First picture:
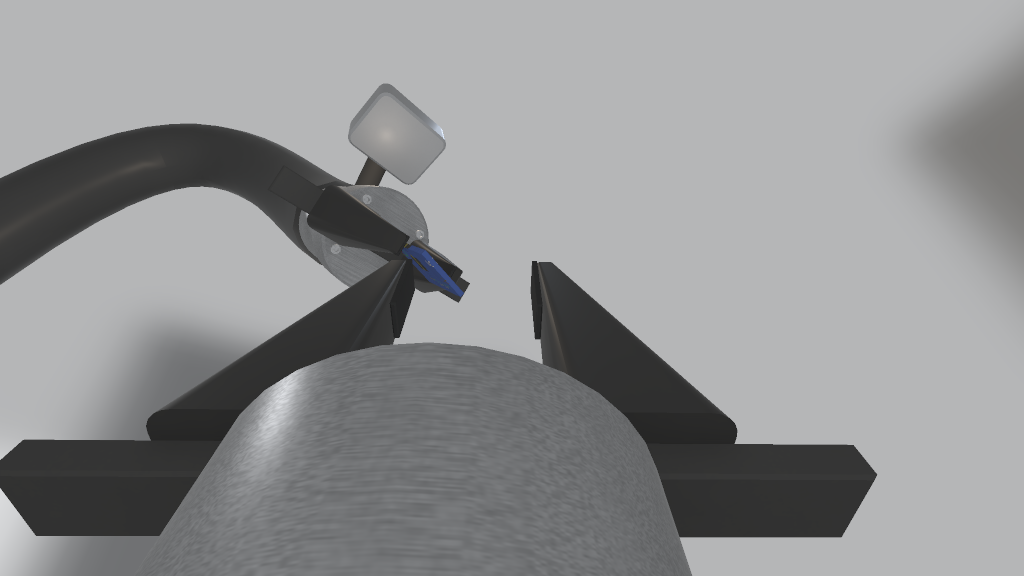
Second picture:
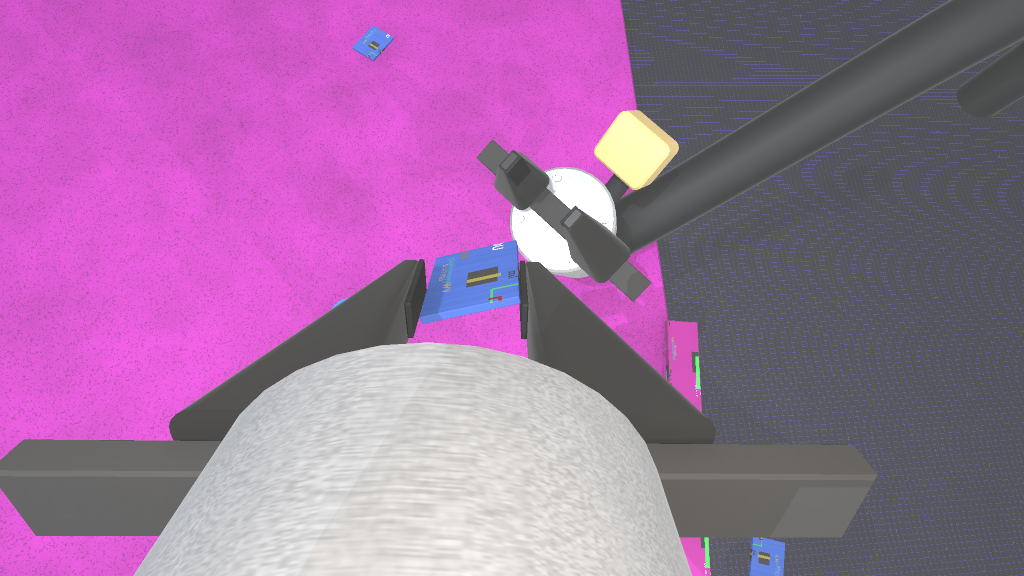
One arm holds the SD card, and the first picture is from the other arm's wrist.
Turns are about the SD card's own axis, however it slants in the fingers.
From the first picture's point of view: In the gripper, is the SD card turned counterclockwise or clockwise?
Clockwise

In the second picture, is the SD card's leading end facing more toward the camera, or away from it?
Away
